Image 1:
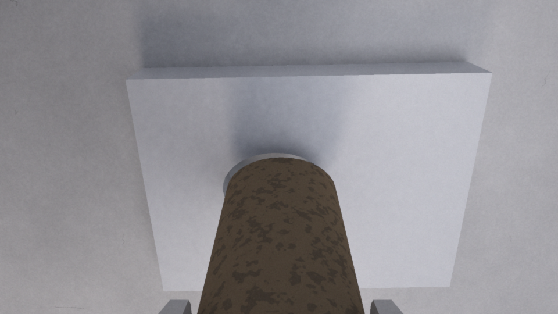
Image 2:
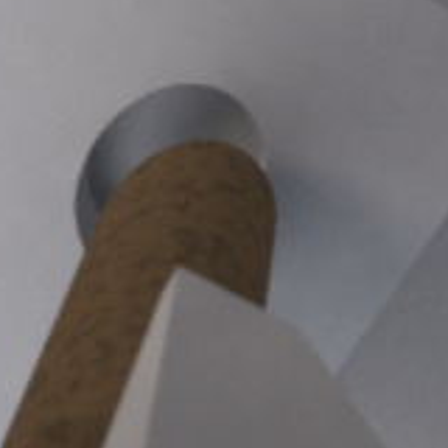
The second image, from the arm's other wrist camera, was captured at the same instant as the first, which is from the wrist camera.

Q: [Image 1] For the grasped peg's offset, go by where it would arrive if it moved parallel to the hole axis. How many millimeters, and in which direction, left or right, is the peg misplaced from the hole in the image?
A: 1.7 mm, right

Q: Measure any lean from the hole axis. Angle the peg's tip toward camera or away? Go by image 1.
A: away

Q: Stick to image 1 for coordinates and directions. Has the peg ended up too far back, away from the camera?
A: No

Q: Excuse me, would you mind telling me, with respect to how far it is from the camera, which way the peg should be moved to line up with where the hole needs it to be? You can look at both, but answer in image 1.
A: Farther from the camera

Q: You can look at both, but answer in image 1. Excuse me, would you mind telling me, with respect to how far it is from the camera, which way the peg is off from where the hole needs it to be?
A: Too near the camera
